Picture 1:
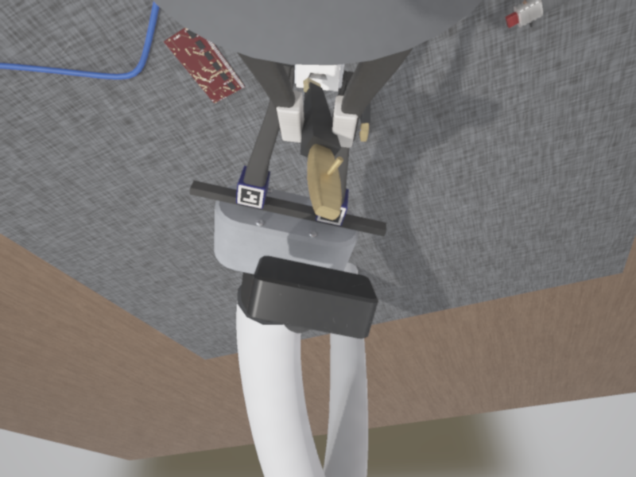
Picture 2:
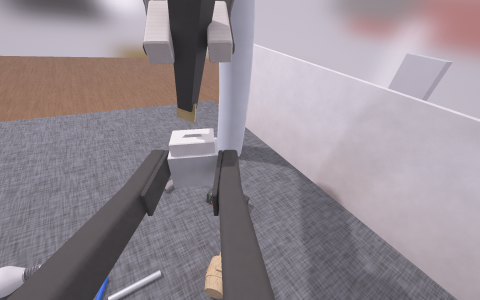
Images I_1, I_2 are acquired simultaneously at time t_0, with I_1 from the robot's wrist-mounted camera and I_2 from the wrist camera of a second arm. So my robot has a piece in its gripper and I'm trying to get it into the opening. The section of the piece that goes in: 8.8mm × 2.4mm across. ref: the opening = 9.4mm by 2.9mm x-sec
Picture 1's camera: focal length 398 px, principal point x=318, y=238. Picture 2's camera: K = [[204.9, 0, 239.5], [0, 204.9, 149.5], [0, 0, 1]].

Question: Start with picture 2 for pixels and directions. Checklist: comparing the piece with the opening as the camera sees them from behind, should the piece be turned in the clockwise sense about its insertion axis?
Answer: No
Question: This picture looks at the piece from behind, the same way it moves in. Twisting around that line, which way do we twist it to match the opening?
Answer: Counterclockwise.
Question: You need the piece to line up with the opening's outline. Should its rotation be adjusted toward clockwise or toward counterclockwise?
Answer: It should be adjusted toward counterclockwise.
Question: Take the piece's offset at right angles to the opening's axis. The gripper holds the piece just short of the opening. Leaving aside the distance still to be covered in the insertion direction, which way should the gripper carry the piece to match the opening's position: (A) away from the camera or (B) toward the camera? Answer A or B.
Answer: B
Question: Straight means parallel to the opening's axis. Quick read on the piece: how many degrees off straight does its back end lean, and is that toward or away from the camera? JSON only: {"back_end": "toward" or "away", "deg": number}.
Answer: {"back_end": "toward", "deg": 5}
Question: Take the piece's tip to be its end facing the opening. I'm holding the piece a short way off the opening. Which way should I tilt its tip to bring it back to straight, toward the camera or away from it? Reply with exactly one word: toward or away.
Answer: toward
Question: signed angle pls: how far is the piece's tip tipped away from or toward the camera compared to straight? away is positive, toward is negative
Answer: +5°
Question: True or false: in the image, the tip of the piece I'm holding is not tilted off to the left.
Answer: False
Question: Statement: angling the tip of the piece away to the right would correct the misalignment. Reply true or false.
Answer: true
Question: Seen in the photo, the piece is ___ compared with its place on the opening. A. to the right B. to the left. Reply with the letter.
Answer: B
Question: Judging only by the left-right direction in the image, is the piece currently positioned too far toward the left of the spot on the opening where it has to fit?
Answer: Yes
